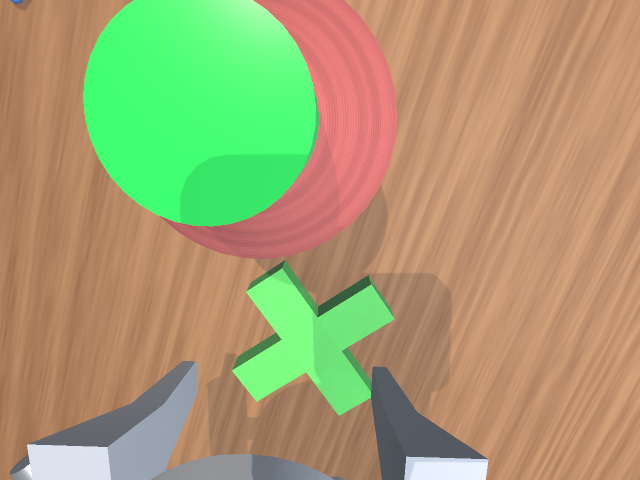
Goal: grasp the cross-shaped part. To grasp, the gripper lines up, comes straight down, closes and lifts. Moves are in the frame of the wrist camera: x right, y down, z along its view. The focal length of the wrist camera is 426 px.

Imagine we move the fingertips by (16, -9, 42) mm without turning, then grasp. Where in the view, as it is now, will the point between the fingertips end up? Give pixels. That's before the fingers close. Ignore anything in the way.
(326, 330)

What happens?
It's held firmly, and lifts cleanly.

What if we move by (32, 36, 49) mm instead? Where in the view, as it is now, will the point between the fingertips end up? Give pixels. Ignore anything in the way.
(360, 420)

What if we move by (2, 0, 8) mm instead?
(290, 371)

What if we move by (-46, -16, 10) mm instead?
(168, 329)

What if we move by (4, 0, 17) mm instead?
(298, 365)
